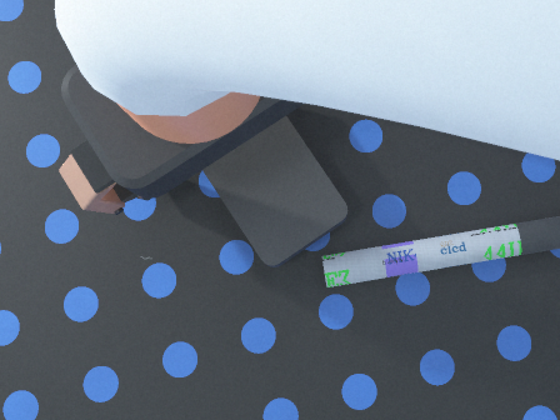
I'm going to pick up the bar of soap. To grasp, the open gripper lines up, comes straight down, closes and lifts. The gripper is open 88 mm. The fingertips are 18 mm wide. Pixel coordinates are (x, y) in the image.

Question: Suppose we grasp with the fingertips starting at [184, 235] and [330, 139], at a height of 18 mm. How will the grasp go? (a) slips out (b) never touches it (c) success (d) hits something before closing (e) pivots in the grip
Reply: c
